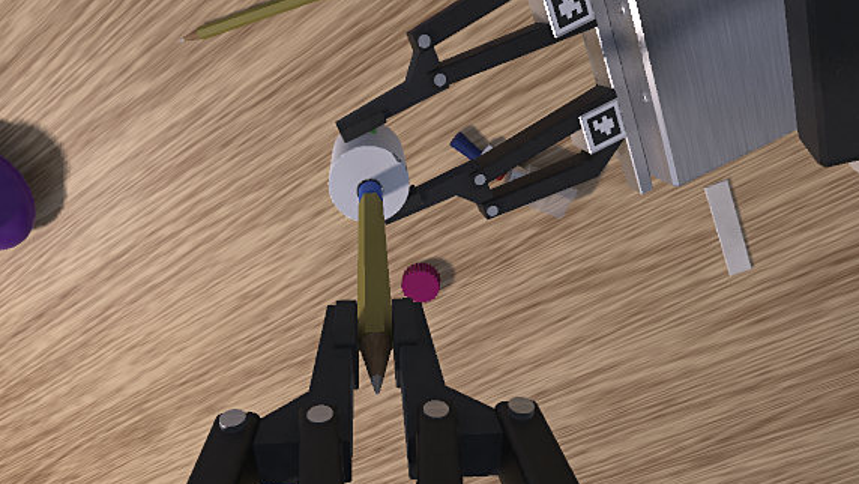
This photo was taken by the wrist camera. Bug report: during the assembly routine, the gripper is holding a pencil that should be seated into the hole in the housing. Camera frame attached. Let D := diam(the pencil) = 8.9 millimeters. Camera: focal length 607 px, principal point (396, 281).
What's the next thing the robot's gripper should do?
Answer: It's lined up and straight, so slide it straight in.
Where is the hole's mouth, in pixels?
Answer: (369, 191)
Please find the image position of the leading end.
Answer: (370, 191)
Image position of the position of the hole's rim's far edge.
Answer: (370, 202)
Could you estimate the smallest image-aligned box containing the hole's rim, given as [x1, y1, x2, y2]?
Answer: [357, 179, 382, 202]
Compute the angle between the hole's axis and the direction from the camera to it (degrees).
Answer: 20
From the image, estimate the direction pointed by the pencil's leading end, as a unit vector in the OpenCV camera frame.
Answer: [-0.05, -0.48, 0.88]
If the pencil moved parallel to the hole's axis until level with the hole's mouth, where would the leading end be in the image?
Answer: (370, 190)
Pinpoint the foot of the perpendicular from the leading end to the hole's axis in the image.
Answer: (370, 191)
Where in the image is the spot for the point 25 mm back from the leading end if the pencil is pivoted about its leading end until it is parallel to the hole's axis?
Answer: (371, 216)
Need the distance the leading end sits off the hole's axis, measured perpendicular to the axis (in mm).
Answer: 0.2
